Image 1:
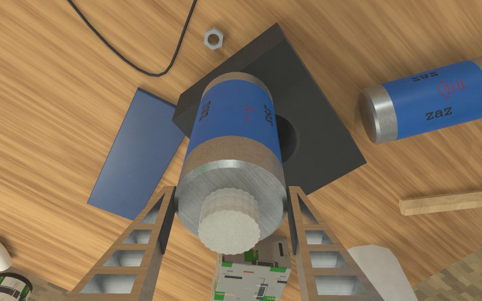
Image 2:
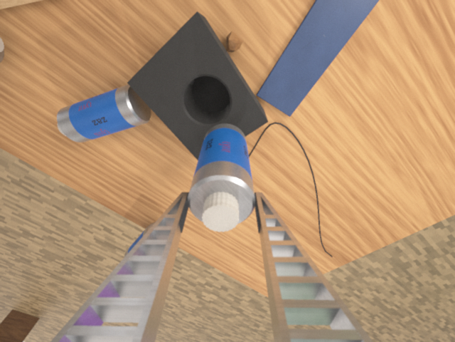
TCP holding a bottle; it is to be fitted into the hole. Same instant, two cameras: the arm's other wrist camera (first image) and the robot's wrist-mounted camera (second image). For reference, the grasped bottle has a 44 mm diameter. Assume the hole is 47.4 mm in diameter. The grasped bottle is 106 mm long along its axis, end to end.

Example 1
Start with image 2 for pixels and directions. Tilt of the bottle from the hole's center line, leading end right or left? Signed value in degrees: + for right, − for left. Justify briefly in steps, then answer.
Leading end at (225, 143)
50 mm back along its center line: (223, 168)
If it were straight, that would be at (221, 168)
The difference has a component of 2.1 px right
At about 1.2 px/mm, that's 2.1 / 1.2 = 1.8 mm
Its back end leans asin(1.8 / 50) = 2° that way, so its leading end points left
=> -2
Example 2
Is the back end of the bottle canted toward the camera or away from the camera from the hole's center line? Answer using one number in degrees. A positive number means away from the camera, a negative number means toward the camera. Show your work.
If it were straight, the bottle would be seen about 25° from end-on
It's seen about 25° from end-on
Its back end leans 25 - 25 = 0°
=> 0
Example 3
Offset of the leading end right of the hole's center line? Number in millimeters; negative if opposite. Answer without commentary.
30.0
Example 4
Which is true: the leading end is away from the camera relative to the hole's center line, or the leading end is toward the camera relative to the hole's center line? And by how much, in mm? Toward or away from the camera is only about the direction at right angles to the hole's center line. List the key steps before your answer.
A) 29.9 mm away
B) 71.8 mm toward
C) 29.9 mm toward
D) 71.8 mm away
Image 2: leading end at (225, 143), hole at (206, 102)
Image 1: leading end at (237, 105), hole at (264, 143)
Let g be the gap along the axis, d the offset away from image 2's camera, and s the offset to the right in image 2
s ≈ 30.0 mm
In image 2 it looks 25.0 mm out along the axis: 0.28 g + 0.93 d - 0.24 s = 25.0
In image 1 it looks -26.0 mm out along the axis: 0.53 g - 0.76 d - 0.39 s = -26.0
Solving: g = 15.8 mm, d = 29.9 mm
=> A
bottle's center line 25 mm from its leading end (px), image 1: (235, 124)
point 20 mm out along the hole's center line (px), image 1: (266, 159)
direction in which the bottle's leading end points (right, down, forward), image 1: [0.02, -0.54, 0.84]
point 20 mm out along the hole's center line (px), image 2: (203, 107)
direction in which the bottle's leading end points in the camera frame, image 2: [0.02, -0.54, 0.84]
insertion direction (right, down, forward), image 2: [0.05, -0.54, 0.84]
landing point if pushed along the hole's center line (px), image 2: (226, 137)
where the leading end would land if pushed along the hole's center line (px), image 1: (236, 95)
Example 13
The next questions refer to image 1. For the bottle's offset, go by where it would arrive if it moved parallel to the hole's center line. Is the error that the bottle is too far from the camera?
No
